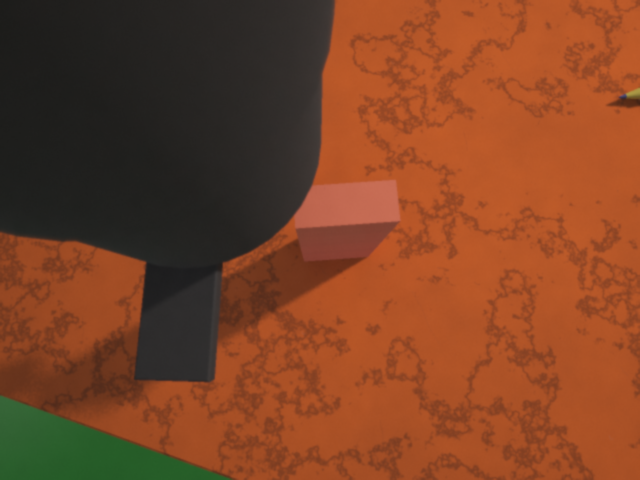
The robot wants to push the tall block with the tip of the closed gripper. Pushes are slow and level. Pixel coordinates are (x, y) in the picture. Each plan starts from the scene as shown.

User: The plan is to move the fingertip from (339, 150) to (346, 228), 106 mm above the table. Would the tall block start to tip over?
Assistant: Yes

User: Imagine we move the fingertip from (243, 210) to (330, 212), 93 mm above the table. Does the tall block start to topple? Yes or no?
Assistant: Yes

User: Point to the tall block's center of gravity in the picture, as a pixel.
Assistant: (339, 230)
